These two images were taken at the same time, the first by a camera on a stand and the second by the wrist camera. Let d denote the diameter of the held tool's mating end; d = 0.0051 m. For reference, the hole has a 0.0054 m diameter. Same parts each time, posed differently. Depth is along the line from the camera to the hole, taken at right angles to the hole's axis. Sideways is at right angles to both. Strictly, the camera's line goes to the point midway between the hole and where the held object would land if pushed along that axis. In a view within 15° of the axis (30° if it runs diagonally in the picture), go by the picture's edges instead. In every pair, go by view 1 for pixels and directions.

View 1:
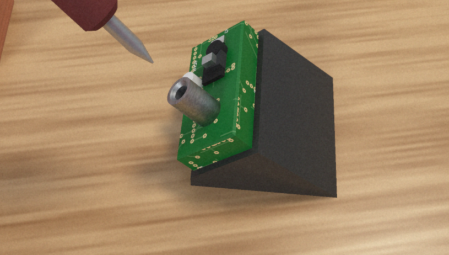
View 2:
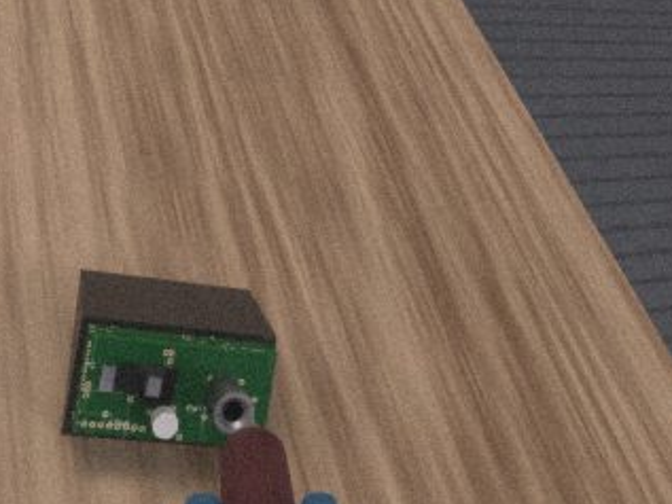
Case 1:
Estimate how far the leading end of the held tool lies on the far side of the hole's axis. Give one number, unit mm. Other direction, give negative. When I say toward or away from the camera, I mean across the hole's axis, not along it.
-2.3
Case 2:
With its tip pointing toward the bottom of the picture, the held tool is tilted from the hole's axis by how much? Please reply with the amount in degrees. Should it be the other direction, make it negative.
6
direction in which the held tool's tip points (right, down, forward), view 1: [0.66, 0.61, 0.44]
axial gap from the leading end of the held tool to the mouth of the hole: 14.8 mm

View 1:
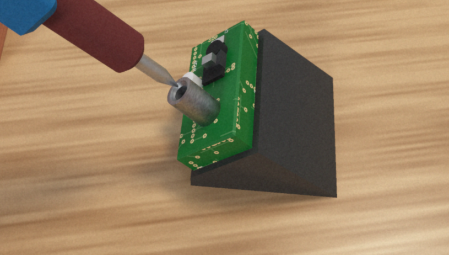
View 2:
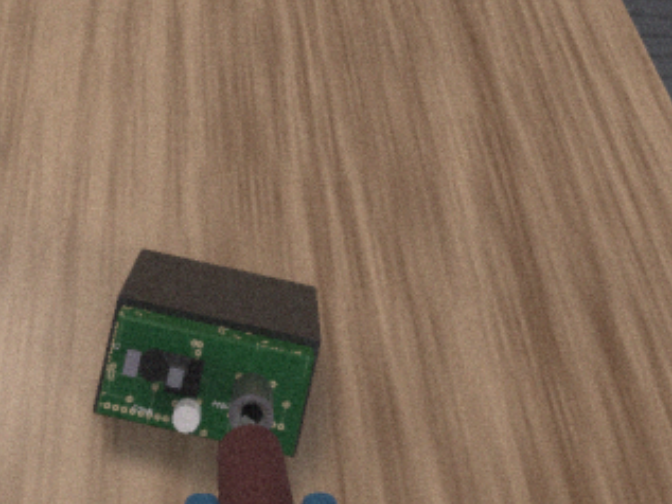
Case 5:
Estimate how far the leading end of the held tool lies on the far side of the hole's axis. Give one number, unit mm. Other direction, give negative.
1.3
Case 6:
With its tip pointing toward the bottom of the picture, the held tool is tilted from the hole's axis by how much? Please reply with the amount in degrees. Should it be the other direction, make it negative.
-2
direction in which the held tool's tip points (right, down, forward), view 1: [0.66, 0.43, 0.62]
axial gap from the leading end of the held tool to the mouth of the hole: 0.5 mm

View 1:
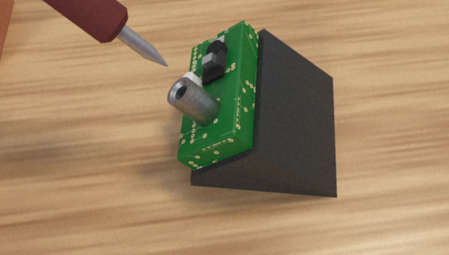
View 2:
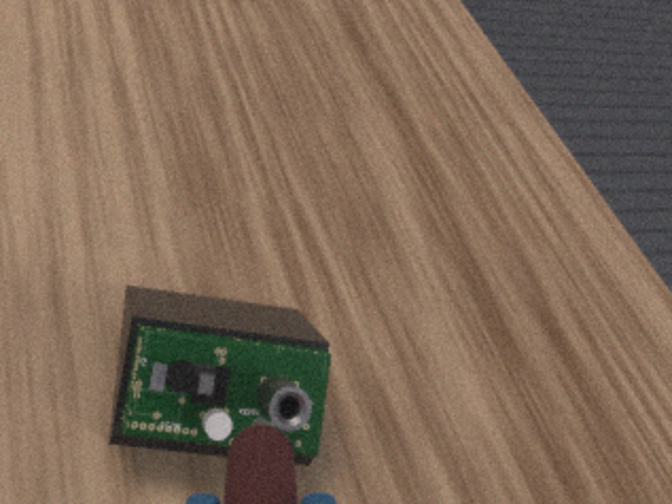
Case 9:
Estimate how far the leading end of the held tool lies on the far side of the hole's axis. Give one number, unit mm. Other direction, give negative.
7.3
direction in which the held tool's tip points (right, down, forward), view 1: [0.76, 0.55, 0.35]
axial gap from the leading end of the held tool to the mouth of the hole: 4.7 mm

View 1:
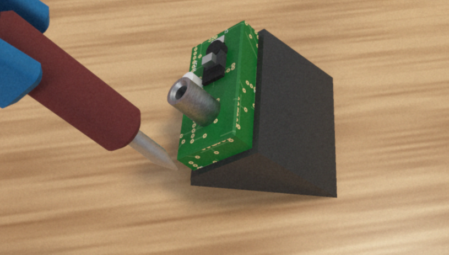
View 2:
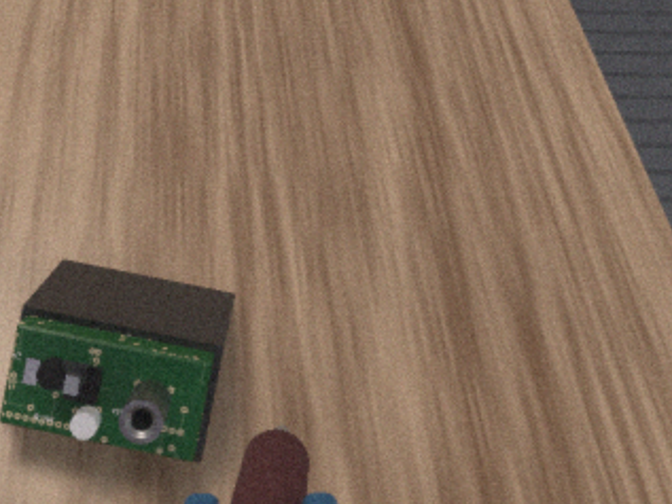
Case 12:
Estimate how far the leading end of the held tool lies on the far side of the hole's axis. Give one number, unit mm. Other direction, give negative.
-27.3
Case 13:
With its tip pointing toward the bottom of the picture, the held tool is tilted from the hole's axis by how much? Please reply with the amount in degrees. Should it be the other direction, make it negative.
3
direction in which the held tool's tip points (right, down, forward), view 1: [0.64, 0.54, 0.55]
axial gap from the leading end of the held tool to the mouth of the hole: 2.1 mm

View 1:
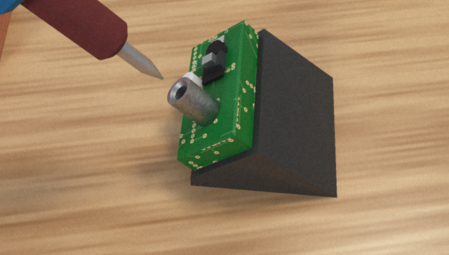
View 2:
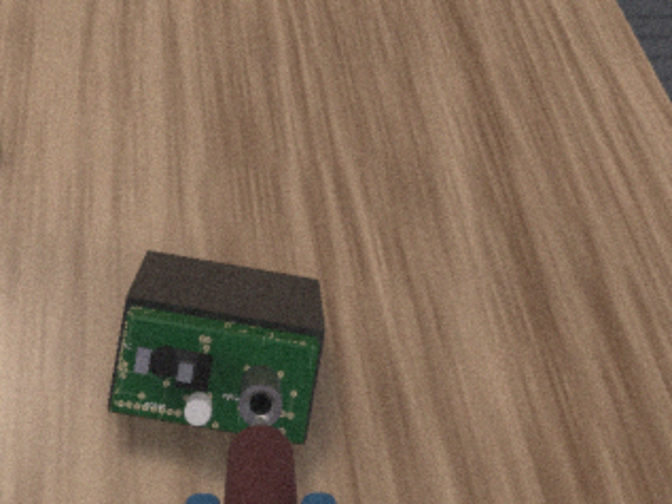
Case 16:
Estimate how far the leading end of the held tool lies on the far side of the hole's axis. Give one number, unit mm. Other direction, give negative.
0.0
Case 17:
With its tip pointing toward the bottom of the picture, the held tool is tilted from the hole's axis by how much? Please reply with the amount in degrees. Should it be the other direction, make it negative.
0
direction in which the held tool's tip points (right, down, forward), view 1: [0.66, 0.48, 0.58]
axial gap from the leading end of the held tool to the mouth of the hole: 7.3 mm

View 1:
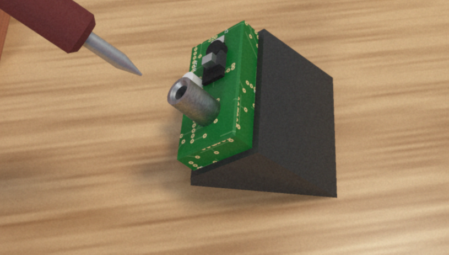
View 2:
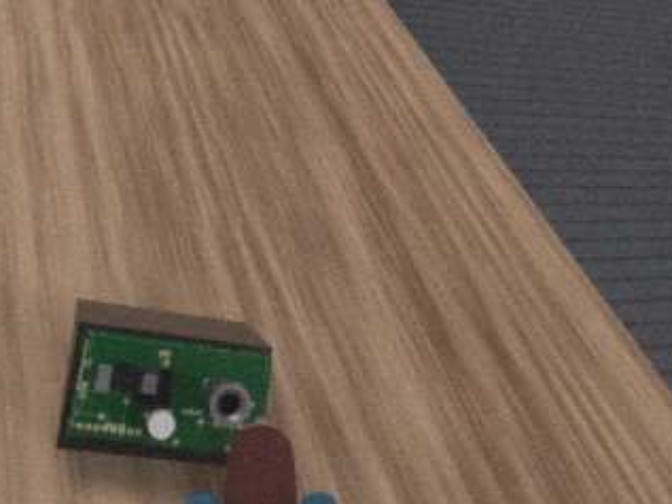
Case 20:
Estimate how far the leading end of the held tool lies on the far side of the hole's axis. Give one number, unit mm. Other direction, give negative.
-2.6
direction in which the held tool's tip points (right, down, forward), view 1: [0.79, 0.53, 0.29]
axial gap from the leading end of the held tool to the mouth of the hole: 15.6 mm
